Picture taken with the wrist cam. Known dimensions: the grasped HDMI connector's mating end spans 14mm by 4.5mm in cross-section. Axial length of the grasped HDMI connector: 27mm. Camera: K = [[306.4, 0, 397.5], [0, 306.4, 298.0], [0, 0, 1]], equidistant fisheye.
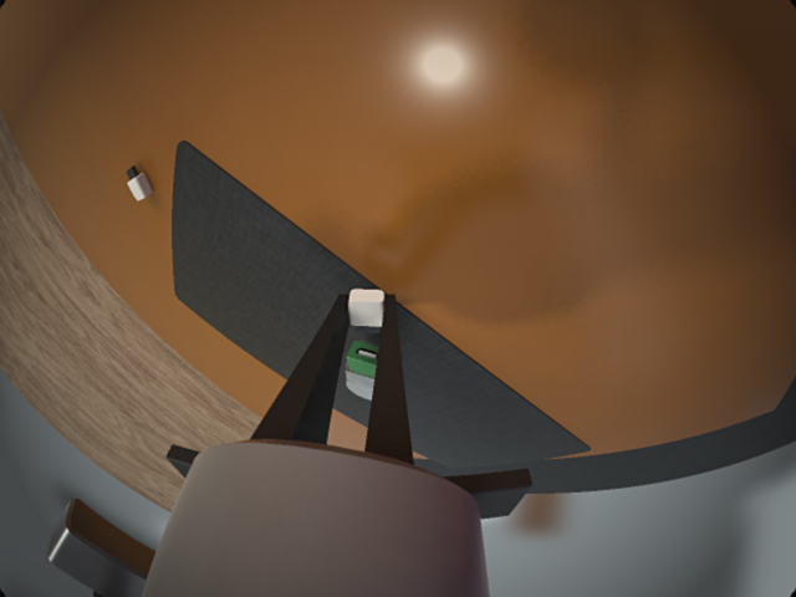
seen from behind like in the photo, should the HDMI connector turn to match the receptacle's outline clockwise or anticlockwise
clockwise
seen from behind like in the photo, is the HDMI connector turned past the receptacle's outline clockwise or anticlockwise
anticlockwise
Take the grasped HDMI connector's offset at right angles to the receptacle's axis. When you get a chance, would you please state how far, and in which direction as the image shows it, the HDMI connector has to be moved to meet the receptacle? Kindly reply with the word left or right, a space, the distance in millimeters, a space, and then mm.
left 2.0 mm
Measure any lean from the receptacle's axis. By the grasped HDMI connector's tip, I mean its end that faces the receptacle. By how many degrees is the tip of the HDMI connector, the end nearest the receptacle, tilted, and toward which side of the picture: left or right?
3° to the left
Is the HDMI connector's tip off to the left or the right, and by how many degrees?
The left, 3°
